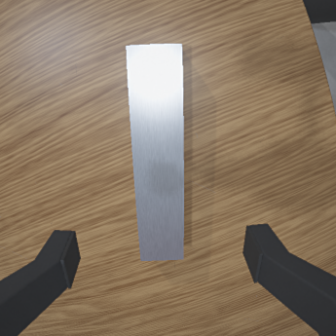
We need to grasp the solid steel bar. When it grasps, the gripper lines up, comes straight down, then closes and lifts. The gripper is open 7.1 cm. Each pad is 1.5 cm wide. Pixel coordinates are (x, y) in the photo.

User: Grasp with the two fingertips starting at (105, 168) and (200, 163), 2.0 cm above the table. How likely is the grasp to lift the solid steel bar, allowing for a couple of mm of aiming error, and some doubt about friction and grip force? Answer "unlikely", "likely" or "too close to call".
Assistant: too close to call
